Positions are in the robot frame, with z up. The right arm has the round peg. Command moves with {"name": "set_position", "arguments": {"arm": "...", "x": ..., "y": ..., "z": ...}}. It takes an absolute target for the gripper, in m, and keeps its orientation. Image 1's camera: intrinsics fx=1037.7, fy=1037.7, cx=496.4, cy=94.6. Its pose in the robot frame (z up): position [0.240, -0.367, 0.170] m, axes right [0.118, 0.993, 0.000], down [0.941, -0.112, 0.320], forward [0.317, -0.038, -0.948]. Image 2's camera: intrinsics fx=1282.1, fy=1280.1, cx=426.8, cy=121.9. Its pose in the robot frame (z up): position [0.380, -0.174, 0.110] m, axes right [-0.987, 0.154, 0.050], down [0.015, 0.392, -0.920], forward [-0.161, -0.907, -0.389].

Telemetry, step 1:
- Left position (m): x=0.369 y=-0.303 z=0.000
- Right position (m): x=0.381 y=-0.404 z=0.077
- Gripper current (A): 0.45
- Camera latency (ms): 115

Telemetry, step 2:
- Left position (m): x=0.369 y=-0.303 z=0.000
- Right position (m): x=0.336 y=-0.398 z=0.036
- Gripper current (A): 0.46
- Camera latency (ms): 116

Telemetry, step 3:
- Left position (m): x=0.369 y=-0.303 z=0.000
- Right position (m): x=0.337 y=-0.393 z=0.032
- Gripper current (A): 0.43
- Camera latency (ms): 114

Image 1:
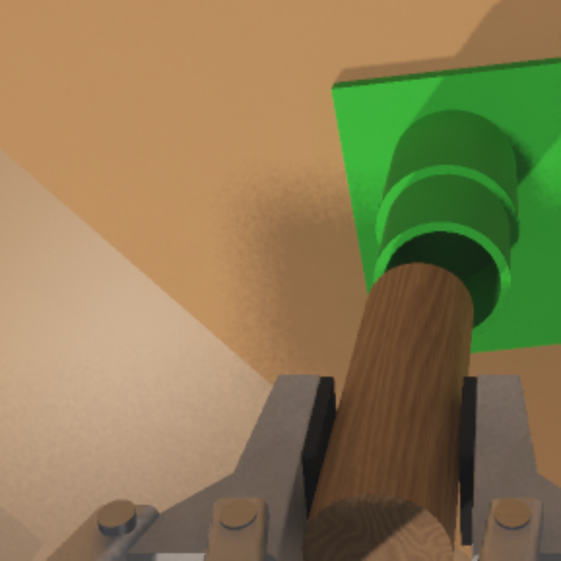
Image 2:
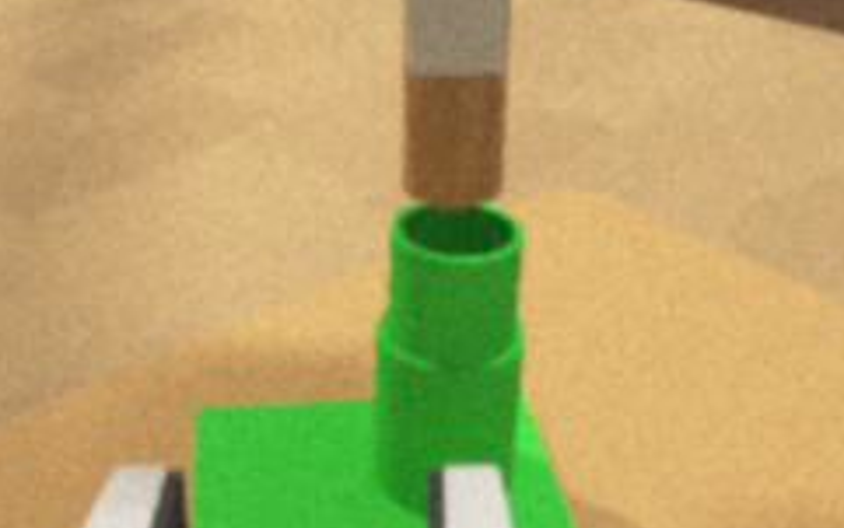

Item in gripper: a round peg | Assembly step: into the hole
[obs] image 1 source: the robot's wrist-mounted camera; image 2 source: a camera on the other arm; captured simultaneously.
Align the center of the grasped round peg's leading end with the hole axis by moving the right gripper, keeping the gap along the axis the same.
{"name": "set_position", "arguments": {"arm": "right", "x": 0.336, "y": -0.389, "z": 0.032}}
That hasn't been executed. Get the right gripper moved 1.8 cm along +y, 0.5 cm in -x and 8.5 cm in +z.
{"name": "set_position", "arguments": {"arm": "right", "x": 0.332, "y": -0.375, "z": 0.117}}
